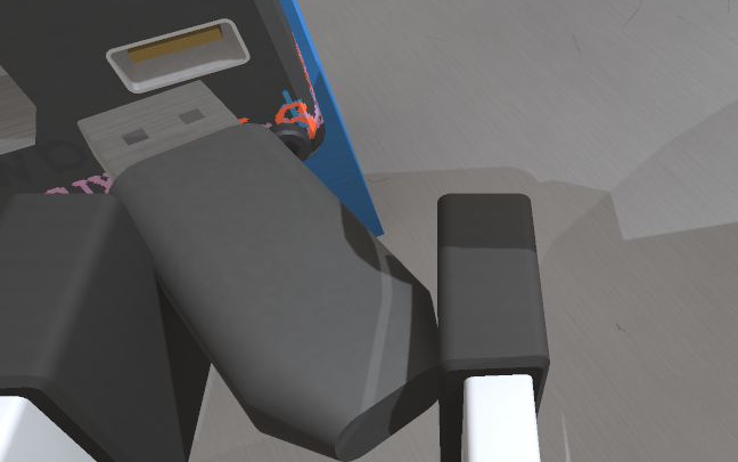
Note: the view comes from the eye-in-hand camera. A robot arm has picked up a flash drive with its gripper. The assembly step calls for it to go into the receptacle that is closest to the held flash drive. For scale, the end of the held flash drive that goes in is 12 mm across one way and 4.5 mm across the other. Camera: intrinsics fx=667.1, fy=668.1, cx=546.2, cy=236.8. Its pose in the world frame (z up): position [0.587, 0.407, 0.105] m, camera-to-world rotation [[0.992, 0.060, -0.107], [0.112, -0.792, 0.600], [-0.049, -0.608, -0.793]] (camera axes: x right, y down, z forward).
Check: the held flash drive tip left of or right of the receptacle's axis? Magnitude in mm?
3.7 mm left

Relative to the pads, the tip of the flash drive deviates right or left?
Left

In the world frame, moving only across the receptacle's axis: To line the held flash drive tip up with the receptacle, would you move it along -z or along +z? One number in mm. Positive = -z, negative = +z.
-0.2

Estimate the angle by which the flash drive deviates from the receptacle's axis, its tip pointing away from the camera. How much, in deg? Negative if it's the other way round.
6

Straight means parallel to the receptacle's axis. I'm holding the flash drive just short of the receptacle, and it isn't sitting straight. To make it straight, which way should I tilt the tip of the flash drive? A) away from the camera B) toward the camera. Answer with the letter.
B

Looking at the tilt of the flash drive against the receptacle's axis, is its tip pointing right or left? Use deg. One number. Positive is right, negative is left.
-18

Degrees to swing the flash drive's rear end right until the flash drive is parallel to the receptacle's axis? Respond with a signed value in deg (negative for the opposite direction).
-18

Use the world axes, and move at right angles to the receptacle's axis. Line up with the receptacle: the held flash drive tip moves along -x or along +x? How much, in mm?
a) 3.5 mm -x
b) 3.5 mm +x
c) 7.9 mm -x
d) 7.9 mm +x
b

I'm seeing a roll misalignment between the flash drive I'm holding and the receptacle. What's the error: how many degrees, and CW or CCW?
10° CW

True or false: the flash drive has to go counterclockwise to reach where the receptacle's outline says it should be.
True.

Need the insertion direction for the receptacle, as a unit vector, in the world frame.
[-0.50, 0.87, 0.00]

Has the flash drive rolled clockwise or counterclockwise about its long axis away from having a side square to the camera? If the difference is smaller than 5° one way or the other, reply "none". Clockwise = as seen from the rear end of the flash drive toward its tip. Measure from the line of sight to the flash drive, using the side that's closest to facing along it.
Clockwise

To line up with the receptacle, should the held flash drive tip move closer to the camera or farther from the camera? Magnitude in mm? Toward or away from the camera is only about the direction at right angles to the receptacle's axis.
1.6 mm closer

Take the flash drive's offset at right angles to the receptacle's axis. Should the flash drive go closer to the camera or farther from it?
Closer
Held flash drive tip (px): [148, 116]
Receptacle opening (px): [181, 56]
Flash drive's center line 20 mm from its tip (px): [239, 226]
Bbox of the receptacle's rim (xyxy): [108, 20, 247, 91]
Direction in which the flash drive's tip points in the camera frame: [-0.68, -0.57, 0.46]
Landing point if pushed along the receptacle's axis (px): [144, 68]
